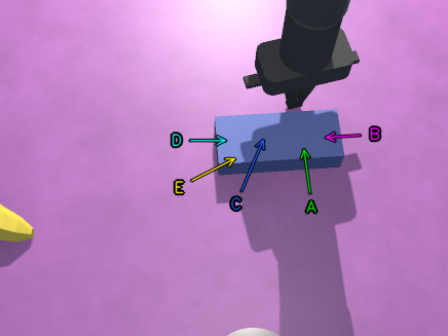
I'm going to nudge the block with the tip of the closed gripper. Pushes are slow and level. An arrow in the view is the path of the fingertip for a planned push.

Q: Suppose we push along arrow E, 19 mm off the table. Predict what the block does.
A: It slides along with almost no turn.
